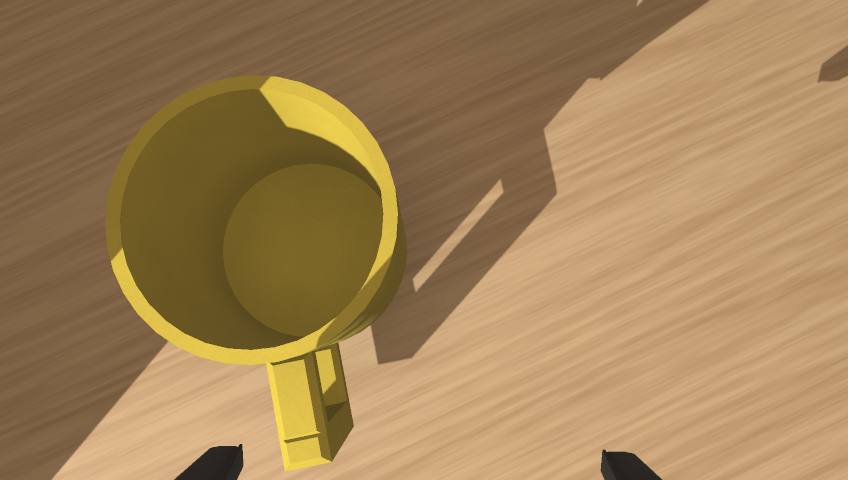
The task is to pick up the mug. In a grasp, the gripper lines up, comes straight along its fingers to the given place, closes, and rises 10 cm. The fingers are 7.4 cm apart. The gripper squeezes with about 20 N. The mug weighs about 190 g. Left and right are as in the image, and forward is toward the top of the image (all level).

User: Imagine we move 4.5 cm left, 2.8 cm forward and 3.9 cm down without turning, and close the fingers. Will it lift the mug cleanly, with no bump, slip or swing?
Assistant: Yes.

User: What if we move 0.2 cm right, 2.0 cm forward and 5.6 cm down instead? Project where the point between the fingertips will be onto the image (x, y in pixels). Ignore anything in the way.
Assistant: (429, 346)
